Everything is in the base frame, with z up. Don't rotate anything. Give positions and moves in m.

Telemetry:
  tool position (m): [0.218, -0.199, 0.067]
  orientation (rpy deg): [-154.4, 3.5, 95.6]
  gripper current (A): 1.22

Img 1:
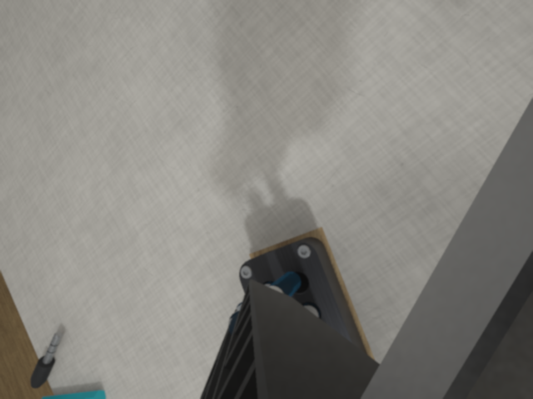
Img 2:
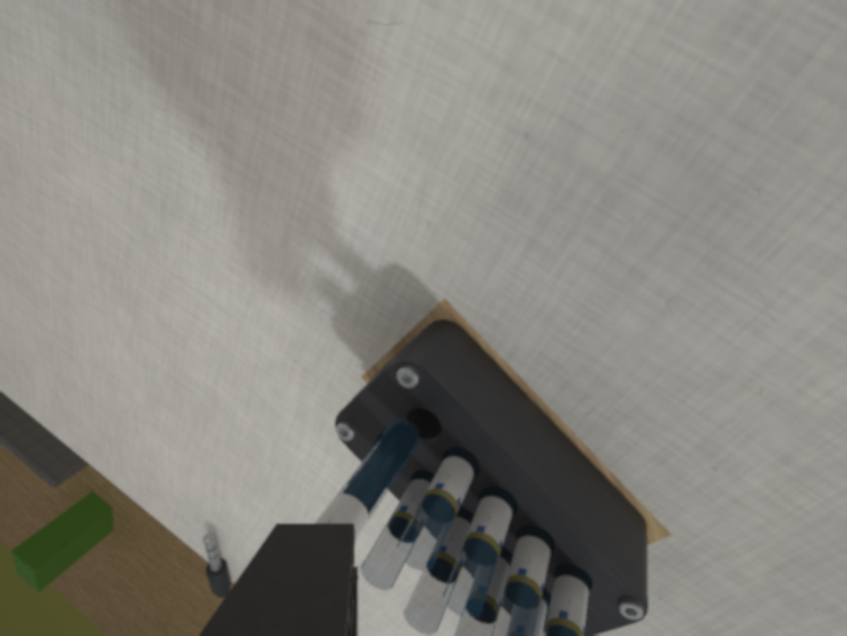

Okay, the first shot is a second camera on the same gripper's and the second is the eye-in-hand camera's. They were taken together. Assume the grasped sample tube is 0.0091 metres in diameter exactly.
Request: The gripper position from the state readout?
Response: [0.218, -0.199, 0.067]

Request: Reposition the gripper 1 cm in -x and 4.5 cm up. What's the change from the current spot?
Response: [-0.010, 0.000, 0.045]
